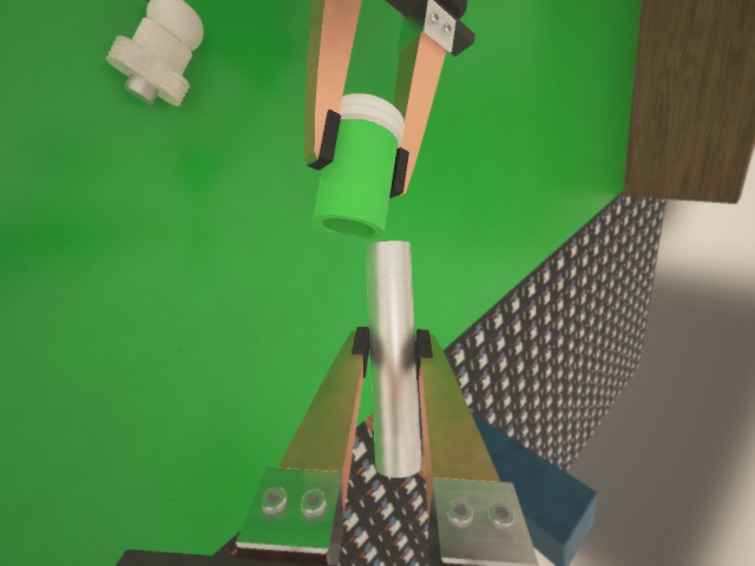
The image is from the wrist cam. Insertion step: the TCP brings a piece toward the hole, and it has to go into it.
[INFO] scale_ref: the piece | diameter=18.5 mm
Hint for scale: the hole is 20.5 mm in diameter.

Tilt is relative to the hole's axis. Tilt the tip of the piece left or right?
Right
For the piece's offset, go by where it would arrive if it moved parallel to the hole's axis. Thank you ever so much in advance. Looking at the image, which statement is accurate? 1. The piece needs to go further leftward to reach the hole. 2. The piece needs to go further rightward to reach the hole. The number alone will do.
1
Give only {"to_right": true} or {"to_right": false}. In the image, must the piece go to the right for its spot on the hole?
{"to_right": false}
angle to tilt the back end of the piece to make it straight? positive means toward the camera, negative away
+6.5°
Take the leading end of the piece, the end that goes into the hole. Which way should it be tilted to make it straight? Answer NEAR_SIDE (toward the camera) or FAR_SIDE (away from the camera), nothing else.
FAR_SIDE
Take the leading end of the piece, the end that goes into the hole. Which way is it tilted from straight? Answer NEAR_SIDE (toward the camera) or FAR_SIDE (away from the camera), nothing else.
NEAR_SIDE
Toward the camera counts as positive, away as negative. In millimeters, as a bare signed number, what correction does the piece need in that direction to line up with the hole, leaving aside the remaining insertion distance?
7.0
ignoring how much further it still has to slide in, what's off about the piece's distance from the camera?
it's too far
